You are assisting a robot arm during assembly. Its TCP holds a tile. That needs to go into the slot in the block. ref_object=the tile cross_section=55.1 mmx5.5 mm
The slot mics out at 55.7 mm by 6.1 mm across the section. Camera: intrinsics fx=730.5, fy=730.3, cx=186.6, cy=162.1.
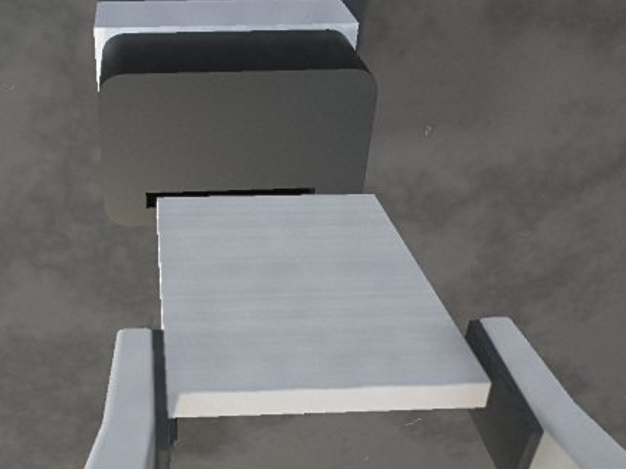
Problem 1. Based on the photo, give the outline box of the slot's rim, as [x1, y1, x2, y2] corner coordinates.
[145, 187, 315, 208]

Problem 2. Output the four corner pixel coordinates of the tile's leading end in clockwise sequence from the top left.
(157, 197), (373, 193), (371, 212), (157, 216)

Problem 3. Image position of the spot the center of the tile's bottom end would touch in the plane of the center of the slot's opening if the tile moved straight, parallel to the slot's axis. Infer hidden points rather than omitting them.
(242, 120)

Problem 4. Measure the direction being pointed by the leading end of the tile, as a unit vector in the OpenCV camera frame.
[-0.06, -0.43, 0.90]

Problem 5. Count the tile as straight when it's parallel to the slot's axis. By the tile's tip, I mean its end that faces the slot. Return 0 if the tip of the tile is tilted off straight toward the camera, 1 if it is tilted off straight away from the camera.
1

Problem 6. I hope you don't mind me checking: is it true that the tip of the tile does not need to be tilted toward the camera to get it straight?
No

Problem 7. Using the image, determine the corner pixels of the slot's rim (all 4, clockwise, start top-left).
(145, 192), (315, 187), (313, 202), (146, 208)

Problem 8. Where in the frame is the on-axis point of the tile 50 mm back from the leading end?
(306, 329)

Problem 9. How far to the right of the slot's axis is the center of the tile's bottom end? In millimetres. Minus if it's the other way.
9.2

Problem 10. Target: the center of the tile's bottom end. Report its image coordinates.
(265, 205)

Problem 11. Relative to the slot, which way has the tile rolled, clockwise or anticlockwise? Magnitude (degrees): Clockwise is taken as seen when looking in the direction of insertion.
Clockwise, 1 degree

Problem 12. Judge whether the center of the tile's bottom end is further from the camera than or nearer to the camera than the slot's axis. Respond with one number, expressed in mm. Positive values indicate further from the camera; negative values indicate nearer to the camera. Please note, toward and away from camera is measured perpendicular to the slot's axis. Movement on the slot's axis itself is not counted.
-27.2

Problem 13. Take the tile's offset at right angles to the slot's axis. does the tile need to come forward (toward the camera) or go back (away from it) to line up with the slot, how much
back, 27.2 mm

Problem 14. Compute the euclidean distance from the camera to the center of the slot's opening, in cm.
24.1 cm

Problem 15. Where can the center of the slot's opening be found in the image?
(230, 197)
